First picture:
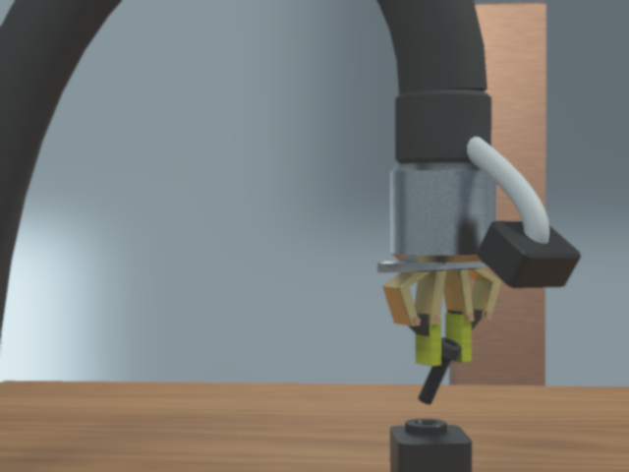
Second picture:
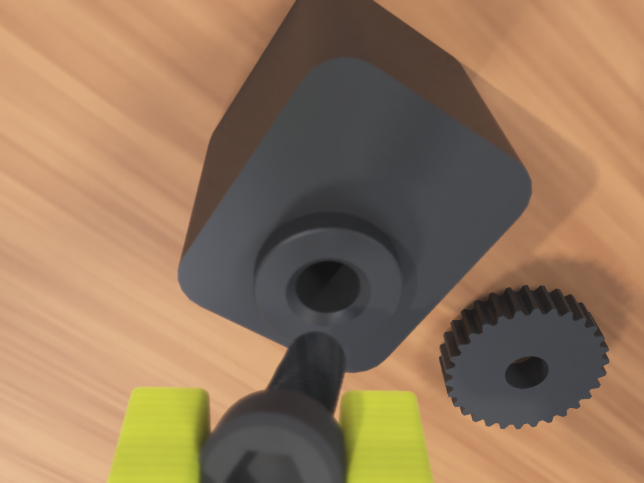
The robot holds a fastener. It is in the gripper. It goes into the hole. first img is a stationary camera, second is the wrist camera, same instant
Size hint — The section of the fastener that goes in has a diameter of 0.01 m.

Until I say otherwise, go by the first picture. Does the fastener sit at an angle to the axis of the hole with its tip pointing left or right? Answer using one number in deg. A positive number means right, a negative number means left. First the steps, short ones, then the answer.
Tip at [424, 400]
30 mm back along its center line: [443, 359]
If it were straight, that would be at [424, 353]
The difference has a component of 18.7 px right
At about 1.61 px/mm, that's 18.7 / 1.61 = 11.6 mm
Its back end leans asin(11.6 / 30) = 23° that way, so its tip points left
Answer: -23
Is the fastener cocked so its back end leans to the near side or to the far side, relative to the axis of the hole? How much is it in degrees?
13° to the near side
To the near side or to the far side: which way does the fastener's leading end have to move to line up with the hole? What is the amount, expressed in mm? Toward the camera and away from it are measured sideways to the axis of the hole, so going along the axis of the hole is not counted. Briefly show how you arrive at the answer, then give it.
The first picture: tip at [424, 400], hole at [425, 422]
The second picture: tip at [316, 359], hole at [328, 293]
Let g be the gap along the axis, d the offset away from the first picture's camera, and s the offset to the right in the first picture
s ≈ -0.8 mm
In the first picture it looks 13.2 mm out along the axis: 0.98 g + 0.2 d = 13.2
In the second picture it looks -2.7 mm across the axis (right is positive): -0.72 d - 0.69 s = -2.7
Solving: g = 12.5 mm, d = 4.5 mm
Answer: 4.5 mm to the near side
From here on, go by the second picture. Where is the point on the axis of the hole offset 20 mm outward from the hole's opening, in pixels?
[334, 374]
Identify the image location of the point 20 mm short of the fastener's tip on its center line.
[298, 406]
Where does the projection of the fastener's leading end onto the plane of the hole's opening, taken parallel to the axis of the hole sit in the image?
[314, 311]
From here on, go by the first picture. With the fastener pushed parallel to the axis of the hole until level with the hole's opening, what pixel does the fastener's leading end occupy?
[424, 420]
